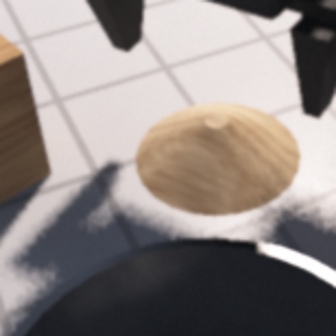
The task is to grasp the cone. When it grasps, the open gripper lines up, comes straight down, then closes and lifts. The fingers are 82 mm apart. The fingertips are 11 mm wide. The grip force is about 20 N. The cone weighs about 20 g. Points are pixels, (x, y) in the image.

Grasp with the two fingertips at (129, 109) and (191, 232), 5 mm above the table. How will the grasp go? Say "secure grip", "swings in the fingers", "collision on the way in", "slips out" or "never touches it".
slips out
